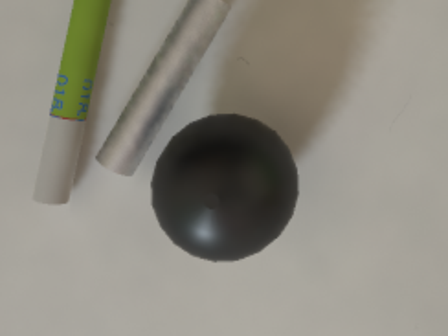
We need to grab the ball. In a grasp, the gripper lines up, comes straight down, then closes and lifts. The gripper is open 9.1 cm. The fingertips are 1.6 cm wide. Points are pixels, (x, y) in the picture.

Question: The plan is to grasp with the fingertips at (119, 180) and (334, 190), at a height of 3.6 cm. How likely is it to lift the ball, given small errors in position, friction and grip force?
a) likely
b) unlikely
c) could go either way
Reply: a
